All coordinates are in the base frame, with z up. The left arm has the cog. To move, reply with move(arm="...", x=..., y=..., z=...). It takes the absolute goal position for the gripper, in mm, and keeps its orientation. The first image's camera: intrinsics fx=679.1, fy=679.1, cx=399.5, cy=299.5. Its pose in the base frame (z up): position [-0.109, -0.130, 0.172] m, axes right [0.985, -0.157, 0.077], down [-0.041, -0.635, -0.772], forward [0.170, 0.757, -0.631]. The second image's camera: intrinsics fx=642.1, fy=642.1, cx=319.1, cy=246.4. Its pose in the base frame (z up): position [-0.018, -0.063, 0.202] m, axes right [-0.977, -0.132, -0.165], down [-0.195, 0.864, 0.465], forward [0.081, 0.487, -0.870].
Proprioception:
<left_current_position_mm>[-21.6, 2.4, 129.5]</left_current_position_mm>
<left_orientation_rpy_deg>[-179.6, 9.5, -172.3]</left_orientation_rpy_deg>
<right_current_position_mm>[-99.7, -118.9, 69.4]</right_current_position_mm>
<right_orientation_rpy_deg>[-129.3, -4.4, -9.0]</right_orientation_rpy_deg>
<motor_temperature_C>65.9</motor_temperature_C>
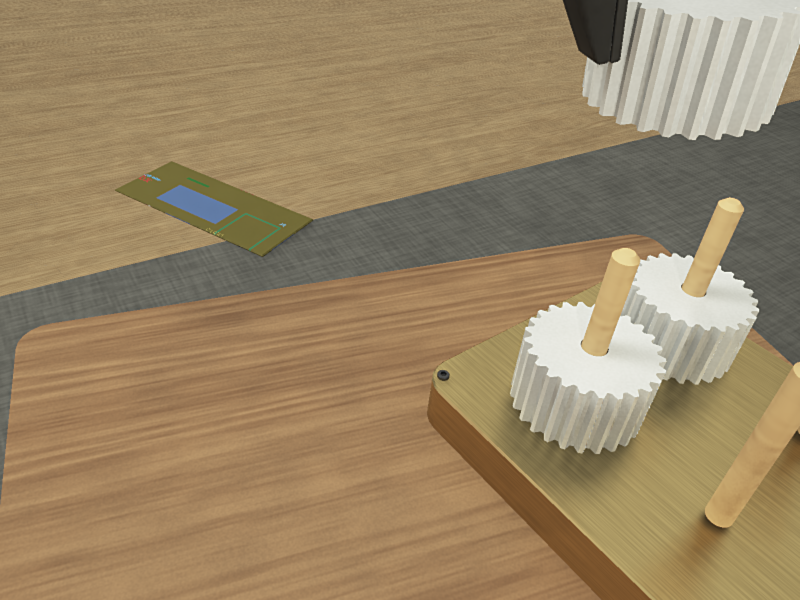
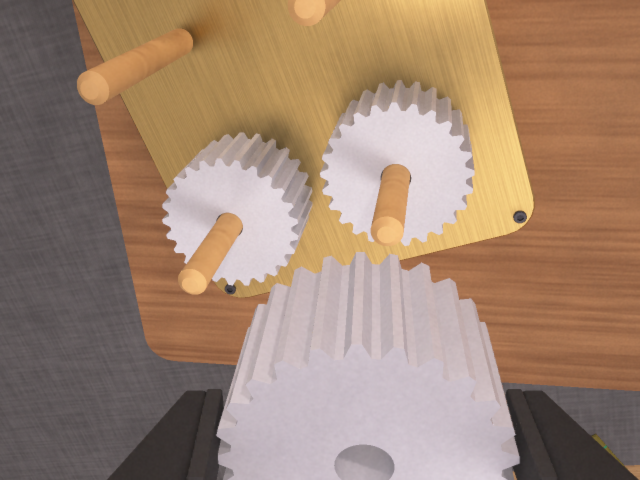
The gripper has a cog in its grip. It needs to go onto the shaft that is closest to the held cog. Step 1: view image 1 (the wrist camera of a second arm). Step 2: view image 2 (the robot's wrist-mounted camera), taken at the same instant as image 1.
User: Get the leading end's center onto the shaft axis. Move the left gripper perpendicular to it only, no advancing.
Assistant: move(arm="left", x=-21.4, y=-0.4, z=129.5)
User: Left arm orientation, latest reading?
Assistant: [-179.6, 9.5, -172.3]
